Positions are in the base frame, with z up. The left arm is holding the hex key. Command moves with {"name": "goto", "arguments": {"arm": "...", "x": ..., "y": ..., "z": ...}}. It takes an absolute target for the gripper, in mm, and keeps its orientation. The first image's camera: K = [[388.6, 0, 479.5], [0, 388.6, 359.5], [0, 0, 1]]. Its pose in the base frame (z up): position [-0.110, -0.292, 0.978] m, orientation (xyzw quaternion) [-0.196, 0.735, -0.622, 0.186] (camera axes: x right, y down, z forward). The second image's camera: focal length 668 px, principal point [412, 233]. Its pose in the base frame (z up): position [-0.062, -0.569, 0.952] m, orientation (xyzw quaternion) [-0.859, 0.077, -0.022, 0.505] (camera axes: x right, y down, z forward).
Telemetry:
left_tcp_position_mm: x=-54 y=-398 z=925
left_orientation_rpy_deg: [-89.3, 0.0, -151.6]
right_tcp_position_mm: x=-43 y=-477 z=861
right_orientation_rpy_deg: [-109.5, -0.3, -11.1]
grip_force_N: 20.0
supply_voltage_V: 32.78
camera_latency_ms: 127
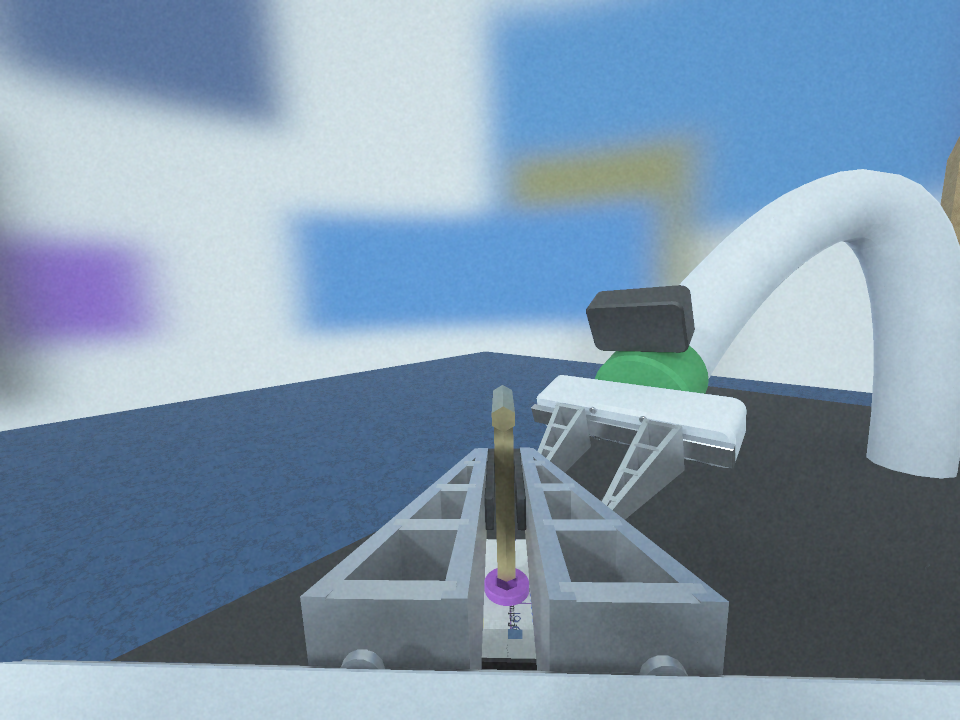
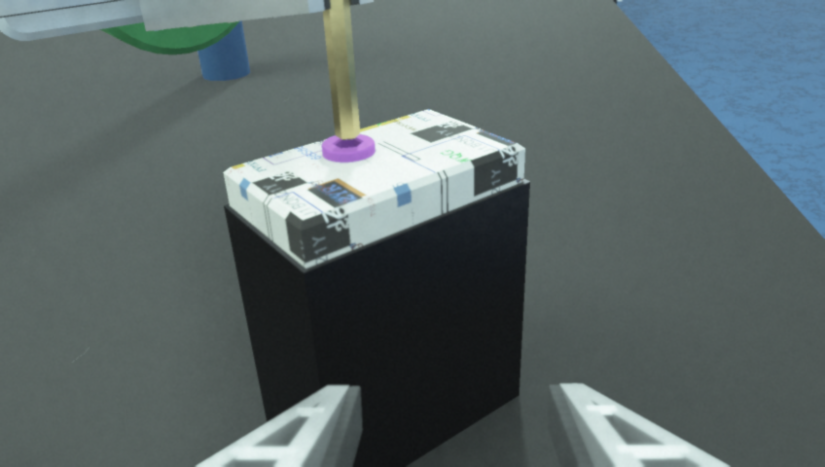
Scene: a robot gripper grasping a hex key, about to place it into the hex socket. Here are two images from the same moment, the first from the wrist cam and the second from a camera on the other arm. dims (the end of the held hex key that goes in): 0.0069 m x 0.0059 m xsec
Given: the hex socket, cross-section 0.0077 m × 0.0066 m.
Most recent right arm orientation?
[-109.5, -0.3, -11.1]
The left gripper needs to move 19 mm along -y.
{"name": "goto", "arguments": {"arm": "left", "x": -54, "y": -417, "z": 925}}
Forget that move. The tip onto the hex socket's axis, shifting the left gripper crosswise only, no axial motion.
{"name": "goto", "arguments": {"arm": "left", "x": -54, "y": -398, "z": 925}}
